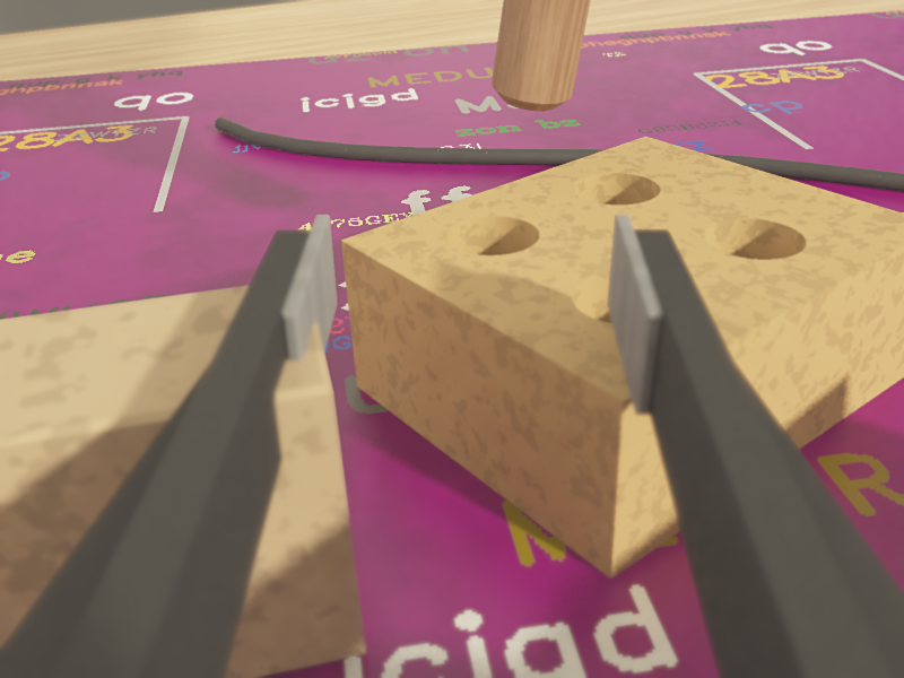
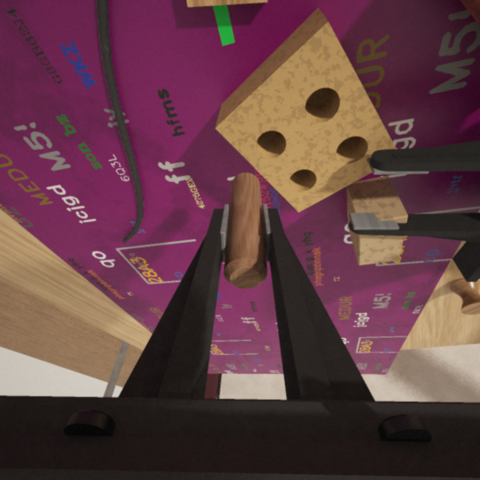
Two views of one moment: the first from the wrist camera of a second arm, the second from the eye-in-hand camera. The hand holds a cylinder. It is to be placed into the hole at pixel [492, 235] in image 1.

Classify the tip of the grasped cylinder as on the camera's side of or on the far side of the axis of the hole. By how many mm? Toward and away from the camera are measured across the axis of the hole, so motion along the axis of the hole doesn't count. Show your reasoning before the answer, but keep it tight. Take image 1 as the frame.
Image 1: tip at [529, 100], hole at [492, 235]
Image 2: tip at [245, 183], hole at [302, 180]
Let g be the gap along the axis, d the offset away from image 1's camera, and s the offset to the right in image 1
s ≈ 5.5 mm
In image 1 it looks 20.6 mm out along the axis: 0.91 g + 0.41 d - 0.01 s = 20.6
In image 2 it looks -24.4 mm across the axis (right is positive): -0.97 d + 0.26 s = -24.4
Solving: g = 10.7 mm, d = 26.6 mm
Answer: 26.6 mm to the far side
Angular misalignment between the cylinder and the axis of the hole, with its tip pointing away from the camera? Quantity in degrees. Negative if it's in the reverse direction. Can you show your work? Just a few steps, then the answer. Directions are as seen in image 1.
If it were straight, the cylinder would be seen about 74° from end-on
It's seen about 71° from end-on
Its rear end leans 74 - 71 = 3° towards the camera, so its tip points away from the camera
Answer: 3
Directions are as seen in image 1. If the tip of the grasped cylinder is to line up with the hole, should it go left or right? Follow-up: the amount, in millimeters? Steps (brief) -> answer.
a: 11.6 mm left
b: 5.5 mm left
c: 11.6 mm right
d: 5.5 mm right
Tip at [529, 100], hole at [492, 235]
Gap along the axis ≈ 10.5 mm
Pushed straight in, it lands at [529, 165]
Its miss has a component of 37.3 px right
Scale that way ≈ 6.74 px/mm
Offset = 37.3 / 6.74 = 5.5 mm
Answer: b
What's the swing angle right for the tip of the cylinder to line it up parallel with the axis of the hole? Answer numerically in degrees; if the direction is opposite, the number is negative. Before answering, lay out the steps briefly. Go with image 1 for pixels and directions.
Tip at [529, 100]
10 mm back along its center line: [540, 35]
If it were straight, that would be at [529, 34]
The difference has a component of 10.8 px right
At about 6.73 px/mm, that's 10.8 / 6.73 = 1.6 mm
Its rear end leans asin(1.6 / 10) = 9° that way, so its tip points left
Answer: 9
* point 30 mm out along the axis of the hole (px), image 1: [487, 5]
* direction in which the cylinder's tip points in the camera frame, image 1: [-0.12, 0.82, 0.56]
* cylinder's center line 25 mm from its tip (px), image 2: [245, 215]
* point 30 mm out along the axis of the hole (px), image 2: [309, 225]
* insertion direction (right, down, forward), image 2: [0.07, -0.75, 0.65]
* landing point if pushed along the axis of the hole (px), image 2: [246, 170]
